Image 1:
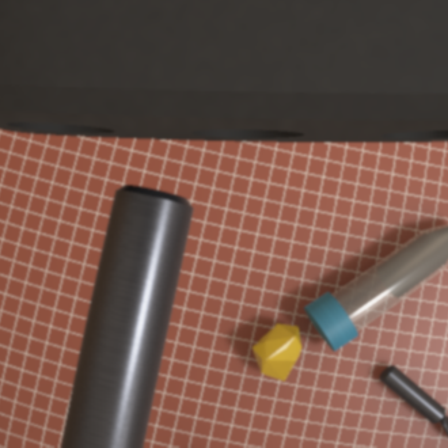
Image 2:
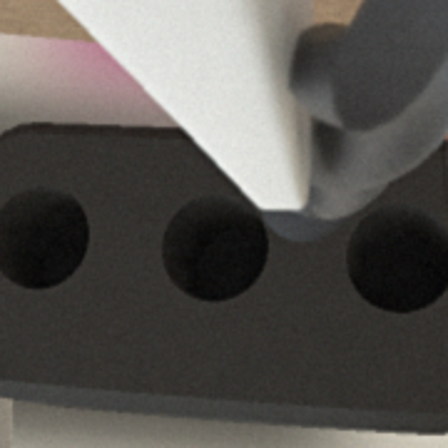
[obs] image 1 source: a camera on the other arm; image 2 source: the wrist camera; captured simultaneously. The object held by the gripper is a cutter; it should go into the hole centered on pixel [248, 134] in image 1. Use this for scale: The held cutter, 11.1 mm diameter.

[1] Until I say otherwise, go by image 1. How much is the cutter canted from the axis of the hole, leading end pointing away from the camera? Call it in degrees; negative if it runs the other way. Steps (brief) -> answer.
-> If it were straight, the cutter would be seen about 91° from end-on
It's seen about 85° from end-on
Its rear end leans 91 - 85 = 6° towards the camera, so its leading end points away from the camera
Final answer: 6

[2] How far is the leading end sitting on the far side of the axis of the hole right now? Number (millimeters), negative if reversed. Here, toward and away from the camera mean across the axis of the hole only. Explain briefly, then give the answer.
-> Image 1: leading end at (156, 192), hole at (248, 134)
Image 2: leading end at (302, 198), hole at (214, 247)
Let g be the gap along the axis, d the offset away from image 1's camera, and s the offset to the right in image 1
s ≈ -12.0 mm
In image 1 it looks 8.3 mm out along the axis: 1.0 g + 0.08 d + 0.01 s = 8.3
In image 2 it looks -12.0 mm across the axis (down is positive): -0.82 d + 0.58 s = -12.0
Solving: g = 7.9 mm, d = 6.1 mm
Final answer: 6.1
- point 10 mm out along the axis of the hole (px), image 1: (246, 211)
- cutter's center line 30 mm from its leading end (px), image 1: (111, 401)
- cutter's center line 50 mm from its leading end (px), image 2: (334, 146)
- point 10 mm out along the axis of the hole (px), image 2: (199, 233)
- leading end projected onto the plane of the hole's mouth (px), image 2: (309, 211)
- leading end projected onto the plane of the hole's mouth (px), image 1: (157, 135)

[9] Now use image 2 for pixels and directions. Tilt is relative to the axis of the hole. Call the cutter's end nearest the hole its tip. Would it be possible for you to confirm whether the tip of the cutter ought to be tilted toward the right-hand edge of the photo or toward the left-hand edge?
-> It ought to be tilted toward the right-hand edge.

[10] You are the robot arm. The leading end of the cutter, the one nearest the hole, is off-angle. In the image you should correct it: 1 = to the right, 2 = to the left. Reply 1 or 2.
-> 1
